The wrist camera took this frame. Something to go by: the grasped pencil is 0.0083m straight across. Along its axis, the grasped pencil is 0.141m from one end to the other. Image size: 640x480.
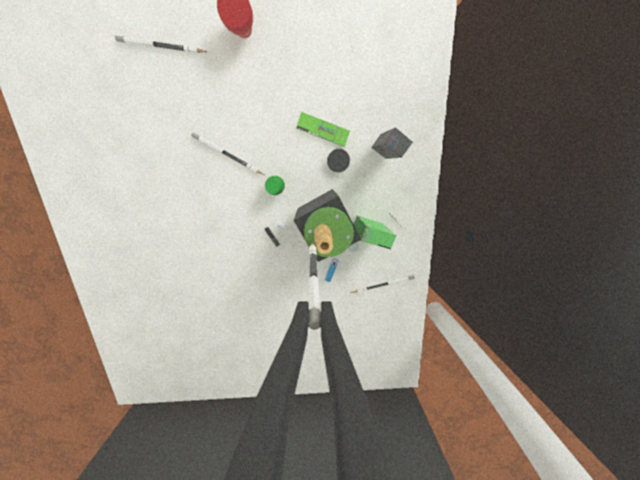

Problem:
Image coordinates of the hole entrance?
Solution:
(324, 246)
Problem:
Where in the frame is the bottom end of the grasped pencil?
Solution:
(312, 243)
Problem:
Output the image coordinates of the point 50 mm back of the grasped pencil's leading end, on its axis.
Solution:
(313, 262)
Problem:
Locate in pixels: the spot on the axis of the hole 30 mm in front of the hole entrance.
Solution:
(326, 255)
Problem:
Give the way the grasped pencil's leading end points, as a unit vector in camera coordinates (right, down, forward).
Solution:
[-0.04, -0.36, 0.93]
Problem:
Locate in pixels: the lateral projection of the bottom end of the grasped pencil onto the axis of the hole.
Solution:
(324, 246)
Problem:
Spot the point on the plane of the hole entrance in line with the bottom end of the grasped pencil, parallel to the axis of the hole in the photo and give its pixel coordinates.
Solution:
(312, 243)
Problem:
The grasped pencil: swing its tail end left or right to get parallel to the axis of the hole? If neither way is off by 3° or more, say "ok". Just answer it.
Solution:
ok
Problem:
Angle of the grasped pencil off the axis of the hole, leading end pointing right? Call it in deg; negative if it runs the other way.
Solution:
0
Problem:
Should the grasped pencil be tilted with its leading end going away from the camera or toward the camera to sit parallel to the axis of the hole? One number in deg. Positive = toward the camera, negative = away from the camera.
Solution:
-4
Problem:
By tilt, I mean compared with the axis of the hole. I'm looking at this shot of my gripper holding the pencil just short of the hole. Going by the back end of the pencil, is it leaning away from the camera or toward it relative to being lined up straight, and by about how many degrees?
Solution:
Away from the camera, 4°
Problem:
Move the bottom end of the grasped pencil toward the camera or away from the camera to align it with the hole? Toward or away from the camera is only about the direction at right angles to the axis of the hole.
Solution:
Away
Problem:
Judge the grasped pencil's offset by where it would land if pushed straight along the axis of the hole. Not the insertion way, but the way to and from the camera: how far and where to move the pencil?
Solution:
5.3 mm farther from the camera
